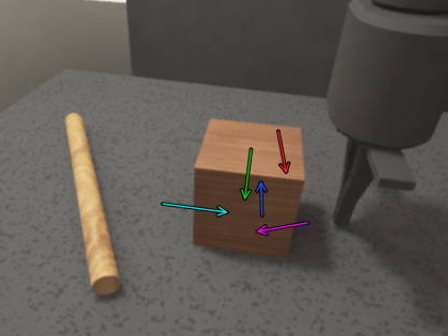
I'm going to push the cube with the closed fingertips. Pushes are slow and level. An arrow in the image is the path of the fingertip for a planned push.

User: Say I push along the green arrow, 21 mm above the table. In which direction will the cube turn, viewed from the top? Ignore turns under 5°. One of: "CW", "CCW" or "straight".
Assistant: straight

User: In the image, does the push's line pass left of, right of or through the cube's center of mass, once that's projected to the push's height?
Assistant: Through it

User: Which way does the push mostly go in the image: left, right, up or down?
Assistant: down
